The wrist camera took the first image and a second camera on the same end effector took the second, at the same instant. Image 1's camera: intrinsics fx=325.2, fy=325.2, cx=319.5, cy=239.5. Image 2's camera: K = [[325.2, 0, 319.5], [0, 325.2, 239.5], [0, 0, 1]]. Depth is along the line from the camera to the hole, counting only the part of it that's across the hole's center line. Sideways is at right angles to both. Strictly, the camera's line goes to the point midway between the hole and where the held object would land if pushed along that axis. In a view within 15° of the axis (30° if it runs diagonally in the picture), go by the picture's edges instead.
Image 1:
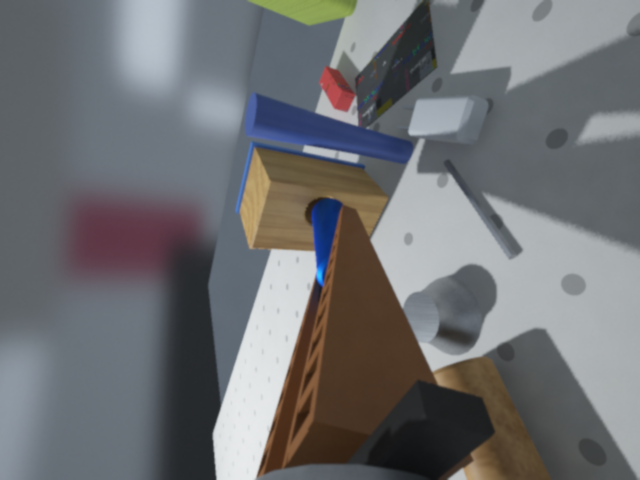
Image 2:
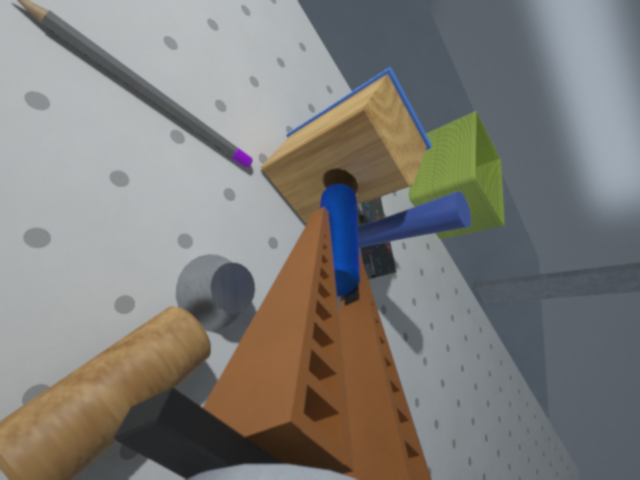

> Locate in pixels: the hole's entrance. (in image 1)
(321, 212)
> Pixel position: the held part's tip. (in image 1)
(328, 213)
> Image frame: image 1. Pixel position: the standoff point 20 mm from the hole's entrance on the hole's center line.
(332, 229)
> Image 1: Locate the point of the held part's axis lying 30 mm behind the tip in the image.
(333, 233)
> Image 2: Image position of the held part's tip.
(338, 197)
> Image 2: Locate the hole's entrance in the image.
(340, 185)
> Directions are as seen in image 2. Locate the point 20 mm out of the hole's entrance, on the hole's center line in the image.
(328, 204)
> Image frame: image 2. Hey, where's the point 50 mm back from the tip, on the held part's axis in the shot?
(336, 251)
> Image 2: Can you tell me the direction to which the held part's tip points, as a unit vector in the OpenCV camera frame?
[0.06, -0.64, 0.76]
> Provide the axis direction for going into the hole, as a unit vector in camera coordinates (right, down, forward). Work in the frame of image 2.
[0.38, -0.67, 0.63]
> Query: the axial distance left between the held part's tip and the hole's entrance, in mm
7.4 mm
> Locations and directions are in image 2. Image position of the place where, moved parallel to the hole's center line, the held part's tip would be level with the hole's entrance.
(342, 191)
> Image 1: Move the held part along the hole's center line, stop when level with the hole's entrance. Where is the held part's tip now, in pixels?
(325, 207)
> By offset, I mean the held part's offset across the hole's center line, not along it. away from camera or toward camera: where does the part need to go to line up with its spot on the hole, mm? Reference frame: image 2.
toward camera, 3.0 mm
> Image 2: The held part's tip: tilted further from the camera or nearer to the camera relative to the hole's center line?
further
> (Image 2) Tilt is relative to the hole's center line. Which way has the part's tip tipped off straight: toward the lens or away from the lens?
Away from the lens, by 13°.
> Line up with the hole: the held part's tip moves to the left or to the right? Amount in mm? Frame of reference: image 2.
left, 3.4 mm
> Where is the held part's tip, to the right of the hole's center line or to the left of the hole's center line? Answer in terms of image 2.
right
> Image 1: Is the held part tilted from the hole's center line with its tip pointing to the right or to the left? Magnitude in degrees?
right, 8°
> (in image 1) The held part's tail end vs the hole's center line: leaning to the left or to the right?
left
